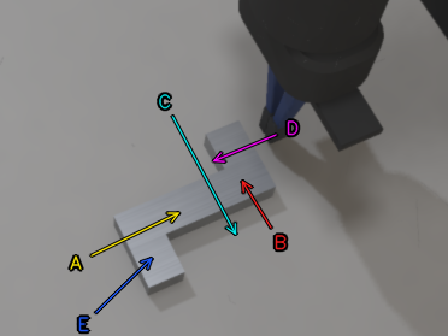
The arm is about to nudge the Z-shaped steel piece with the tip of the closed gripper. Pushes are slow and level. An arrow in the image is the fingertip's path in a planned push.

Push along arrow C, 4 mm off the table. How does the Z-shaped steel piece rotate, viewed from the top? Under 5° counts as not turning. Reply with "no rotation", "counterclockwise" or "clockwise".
clockwise
